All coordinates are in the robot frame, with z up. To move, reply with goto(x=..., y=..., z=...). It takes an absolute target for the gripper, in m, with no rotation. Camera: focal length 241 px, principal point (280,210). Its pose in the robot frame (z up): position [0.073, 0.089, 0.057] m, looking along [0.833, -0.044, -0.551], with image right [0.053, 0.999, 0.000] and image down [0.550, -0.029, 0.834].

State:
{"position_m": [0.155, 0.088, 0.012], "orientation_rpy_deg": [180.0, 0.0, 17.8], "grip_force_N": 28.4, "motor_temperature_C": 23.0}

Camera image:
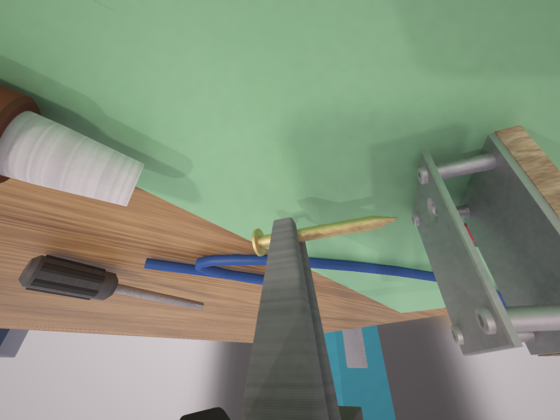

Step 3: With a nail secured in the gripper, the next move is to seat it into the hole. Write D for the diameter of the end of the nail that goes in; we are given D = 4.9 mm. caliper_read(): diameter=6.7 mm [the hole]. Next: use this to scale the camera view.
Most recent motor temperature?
23.0 C
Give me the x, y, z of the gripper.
[0.155, 0.088, 0.012]
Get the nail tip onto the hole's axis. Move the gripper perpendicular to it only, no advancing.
goto(x=0.155, y=0.088, z=0.011)
